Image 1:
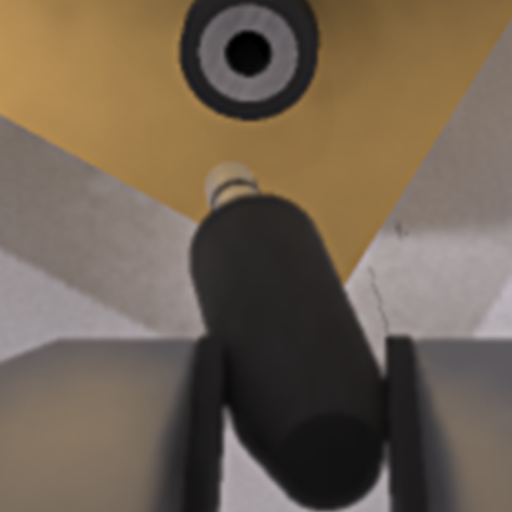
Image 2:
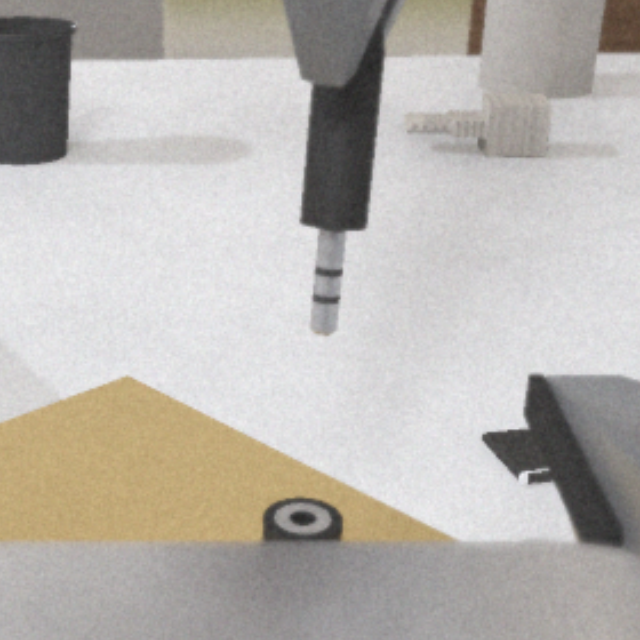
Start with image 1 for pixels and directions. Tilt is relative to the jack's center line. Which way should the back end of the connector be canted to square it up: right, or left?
It should be canted left.

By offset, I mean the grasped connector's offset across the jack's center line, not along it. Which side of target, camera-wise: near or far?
Far.

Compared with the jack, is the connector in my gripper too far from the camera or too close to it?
It's too far from the camera.

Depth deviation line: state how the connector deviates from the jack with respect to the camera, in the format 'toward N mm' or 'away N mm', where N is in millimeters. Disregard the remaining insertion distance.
away 1.5 mm
